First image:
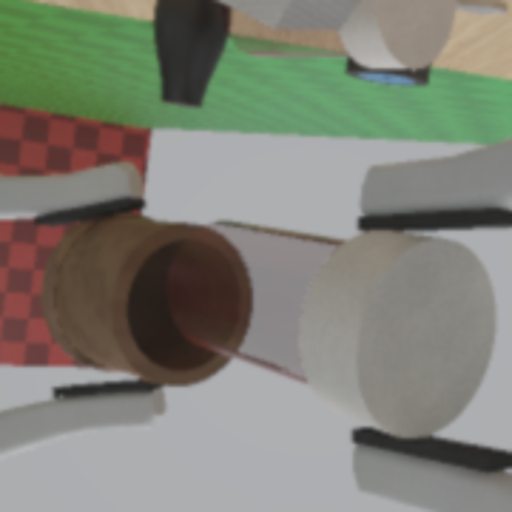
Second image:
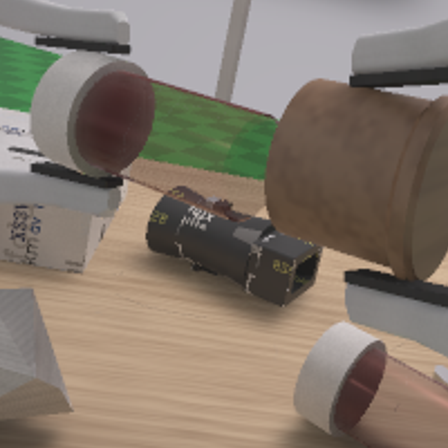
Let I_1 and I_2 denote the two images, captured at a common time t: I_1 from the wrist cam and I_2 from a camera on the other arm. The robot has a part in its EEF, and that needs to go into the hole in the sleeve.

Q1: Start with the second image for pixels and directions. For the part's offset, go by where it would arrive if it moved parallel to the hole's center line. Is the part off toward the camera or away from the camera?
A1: away from the camera
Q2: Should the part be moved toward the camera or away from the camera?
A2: toward the camera
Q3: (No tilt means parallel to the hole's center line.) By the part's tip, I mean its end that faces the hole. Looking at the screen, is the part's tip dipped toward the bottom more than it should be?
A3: Yes
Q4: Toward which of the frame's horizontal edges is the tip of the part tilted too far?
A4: Toward the bottom edge
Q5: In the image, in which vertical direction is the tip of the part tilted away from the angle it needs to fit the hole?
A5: Down
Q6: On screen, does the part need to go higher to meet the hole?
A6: Yes
